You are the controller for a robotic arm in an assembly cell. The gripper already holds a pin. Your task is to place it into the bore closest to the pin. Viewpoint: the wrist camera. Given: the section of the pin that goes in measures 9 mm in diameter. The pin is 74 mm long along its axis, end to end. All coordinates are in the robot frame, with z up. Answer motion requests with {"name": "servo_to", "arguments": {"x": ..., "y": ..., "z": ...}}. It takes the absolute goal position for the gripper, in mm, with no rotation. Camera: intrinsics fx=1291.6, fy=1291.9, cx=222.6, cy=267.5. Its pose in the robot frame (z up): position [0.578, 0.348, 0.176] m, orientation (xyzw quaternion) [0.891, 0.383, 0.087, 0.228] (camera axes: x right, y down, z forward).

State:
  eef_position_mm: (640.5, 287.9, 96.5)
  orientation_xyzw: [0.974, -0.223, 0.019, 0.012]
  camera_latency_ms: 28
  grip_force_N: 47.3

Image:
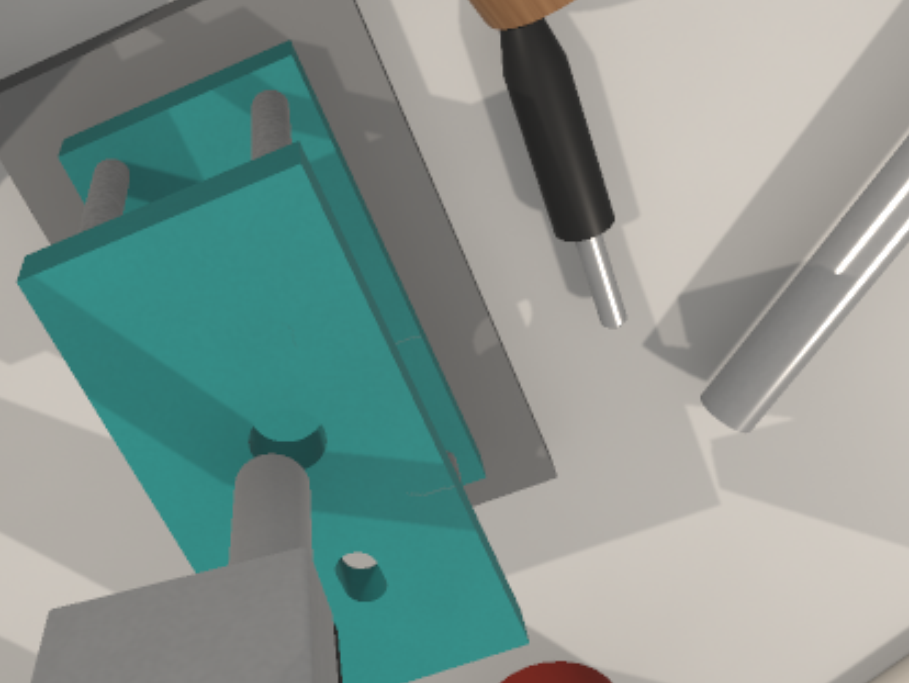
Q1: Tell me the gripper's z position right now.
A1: 96.5 mm
